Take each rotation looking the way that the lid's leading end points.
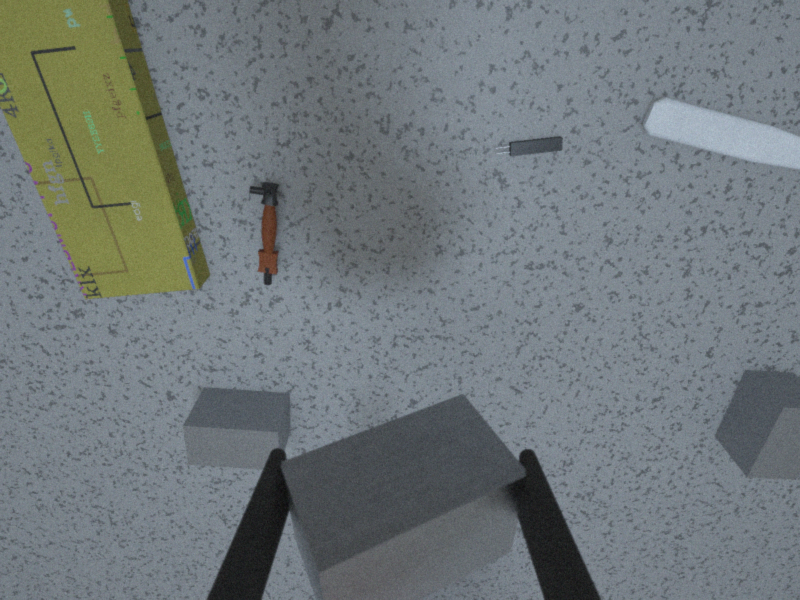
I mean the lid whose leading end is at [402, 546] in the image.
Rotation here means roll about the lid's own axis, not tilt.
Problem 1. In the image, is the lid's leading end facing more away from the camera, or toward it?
Away
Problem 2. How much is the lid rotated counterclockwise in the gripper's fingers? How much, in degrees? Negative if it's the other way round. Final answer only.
26.4
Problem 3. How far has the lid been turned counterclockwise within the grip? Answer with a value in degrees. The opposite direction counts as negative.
26.4
